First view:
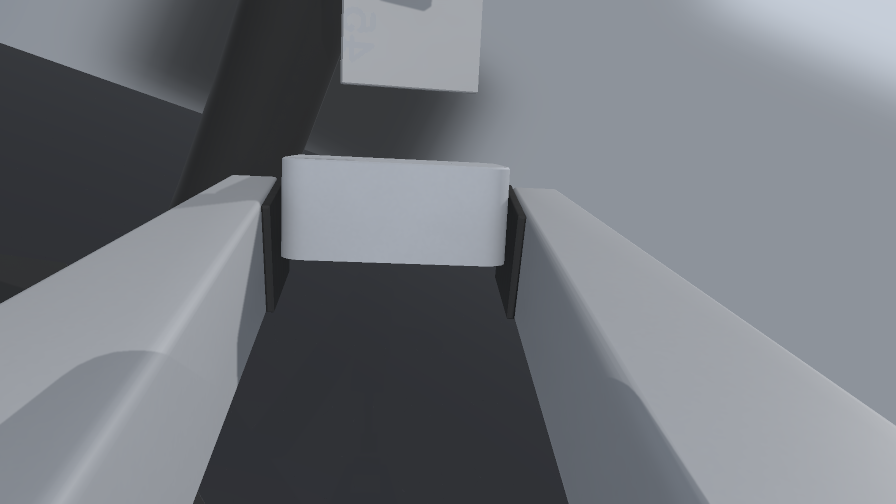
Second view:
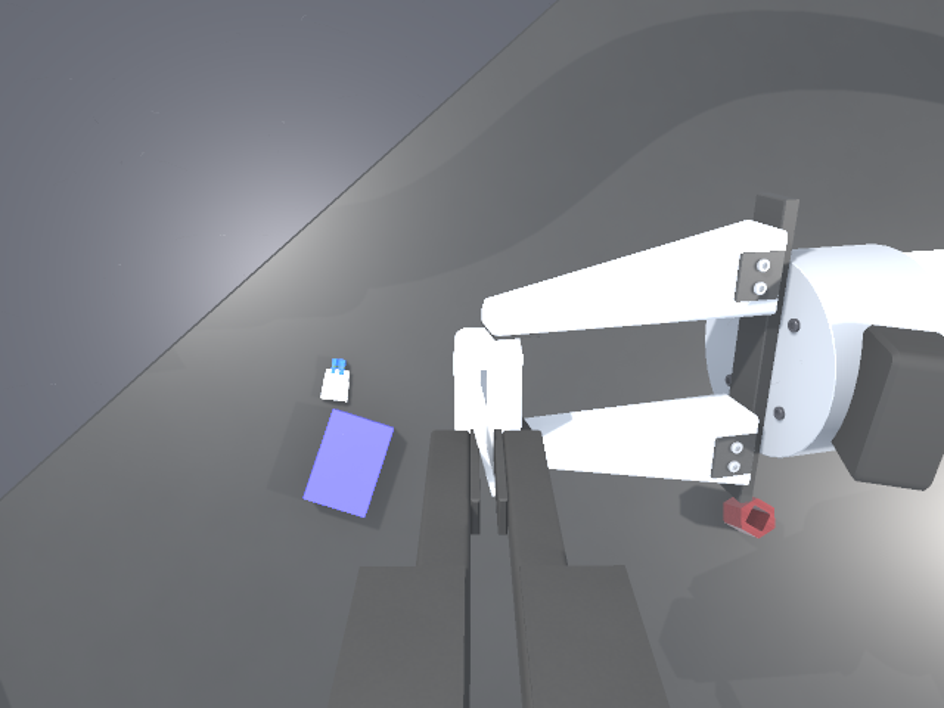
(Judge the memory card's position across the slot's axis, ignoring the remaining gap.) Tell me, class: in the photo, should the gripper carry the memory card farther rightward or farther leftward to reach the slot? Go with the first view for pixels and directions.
It should carry it farther leftward.
